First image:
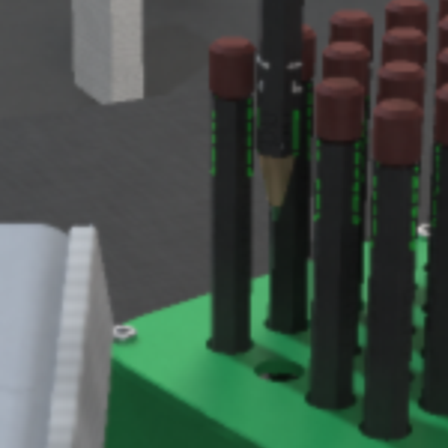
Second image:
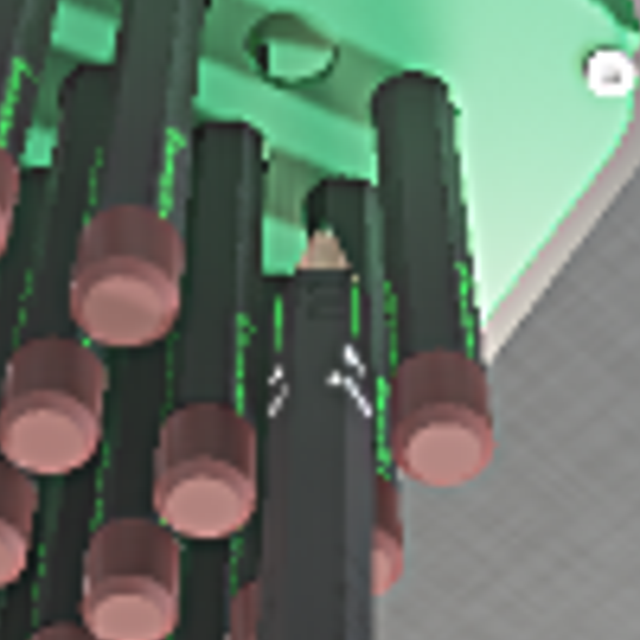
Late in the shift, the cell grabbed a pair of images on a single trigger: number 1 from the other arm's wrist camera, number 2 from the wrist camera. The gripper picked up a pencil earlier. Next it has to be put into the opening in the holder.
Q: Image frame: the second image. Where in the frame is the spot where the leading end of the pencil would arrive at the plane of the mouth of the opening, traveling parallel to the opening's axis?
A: (321, 89)

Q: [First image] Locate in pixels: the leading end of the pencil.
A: (275, 220)

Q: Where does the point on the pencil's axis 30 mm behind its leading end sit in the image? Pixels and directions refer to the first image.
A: (280, 42)

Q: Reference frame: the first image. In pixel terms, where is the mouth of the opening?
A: (279, 370)

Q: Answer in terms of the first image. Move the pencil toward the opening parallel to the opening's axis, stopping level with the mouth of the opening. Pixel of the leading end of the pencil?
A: (272, 357)

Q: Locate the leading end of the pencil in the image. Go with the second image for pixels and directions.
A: (323, 225)

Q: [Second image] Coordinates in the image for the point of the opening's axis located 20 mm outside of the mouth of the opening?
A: (290, 155)

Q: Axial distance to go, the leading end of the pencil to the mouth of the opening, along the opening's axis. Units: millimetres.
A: 24.6 mm

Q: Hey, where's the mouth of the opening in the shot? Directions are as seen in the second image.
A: (291, 50)

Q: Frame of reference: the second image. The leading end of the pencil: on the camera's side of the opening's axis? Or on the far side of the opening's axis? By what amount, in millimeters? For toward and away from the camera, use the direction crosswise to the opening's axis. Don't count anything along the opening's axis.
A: Far side, 4.1 mm

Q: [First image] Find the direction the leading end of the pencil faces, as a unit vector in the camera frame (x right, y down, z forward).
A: [-0.04, 0.91, 0.40]

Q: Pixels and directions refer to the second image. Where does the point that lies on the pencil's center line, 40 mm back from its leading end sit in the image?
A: (318, 527)
